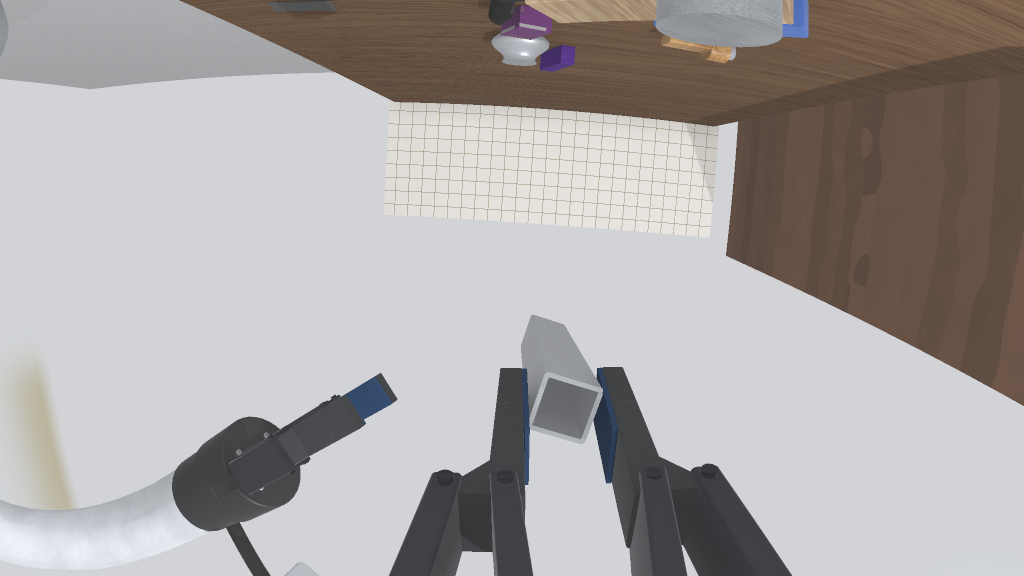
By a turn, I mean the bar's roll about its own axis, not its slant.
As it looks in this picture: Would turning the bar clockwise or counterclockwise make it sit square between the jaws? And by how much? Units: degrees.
counterclockwise, 18 degrees

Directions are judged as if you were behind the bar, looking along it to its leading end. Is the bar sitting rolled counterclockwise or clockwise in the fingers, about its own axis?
clockwise

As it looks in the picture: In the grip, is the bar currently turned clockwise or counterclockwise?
clockwise
